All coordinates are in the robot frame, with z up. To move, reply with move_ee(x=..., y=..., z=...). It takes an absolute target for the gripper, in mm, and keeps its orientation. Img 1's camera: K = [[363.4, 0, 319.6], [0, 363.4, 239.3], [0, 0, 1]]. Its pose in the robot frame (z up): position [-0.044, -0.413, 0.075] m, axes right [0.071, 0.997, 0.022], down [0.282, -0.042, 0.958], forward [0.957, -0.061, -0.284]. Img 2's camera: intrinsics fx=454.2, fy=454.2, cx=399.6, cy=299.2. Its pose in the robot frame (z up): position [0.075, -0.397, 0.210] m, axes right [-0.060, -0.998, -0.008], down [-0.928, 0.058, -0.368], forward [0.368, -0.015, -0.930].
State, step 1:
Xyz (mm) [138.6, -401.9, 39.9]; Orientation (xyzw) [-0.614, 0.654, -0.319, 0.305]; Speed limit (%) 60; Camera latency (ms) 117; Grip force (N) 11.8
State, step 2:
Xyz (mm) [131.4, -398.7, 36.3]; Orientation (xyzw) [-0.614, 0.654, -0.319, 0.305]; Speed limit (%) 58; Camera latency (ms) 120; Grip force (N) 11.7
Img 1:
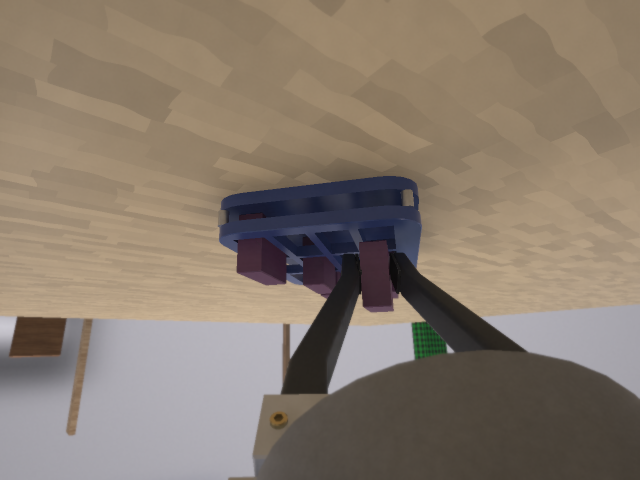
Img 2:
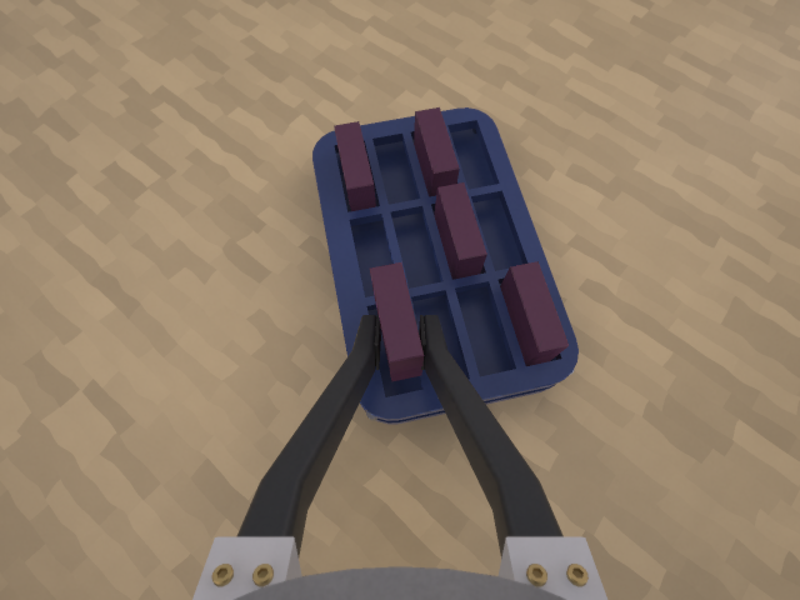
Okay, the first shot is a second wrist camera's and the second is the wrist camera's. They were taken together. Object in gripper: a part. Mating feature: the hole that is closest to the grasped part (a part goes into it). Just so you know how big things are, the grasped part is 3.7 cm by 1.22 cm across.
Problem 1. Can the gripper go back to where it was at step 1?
move_ee(x=138.6, y=-401.9, z=39.9)
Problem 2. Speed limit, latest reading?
58%
